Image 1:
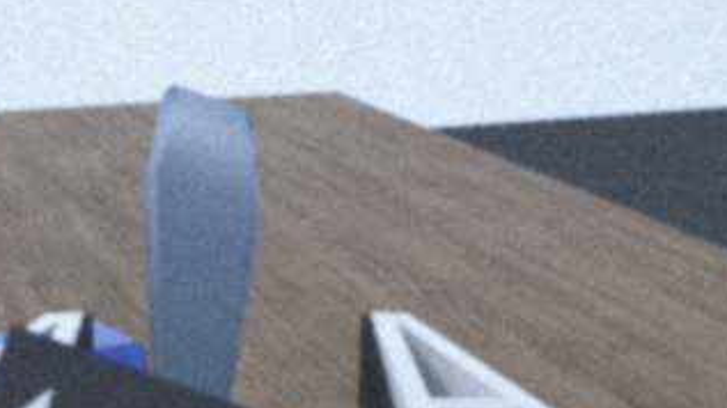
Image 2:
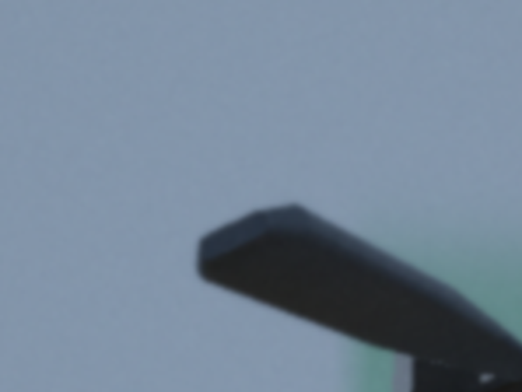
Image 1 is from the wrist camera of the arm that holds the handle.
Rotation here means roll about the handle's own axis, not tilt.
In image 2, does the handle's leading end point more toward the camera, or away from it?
toward
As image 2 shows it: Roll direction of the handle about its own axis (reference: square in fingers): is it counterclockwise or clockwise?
counterclockwise
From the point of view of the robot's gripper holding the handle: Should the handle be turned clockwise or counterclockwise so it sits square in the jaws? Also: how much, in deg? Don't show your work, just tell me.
counterclockwise, 22.0°
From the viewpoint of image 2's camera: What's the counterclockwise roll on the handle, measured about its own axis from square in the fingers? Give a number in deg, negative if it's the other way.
+22.0
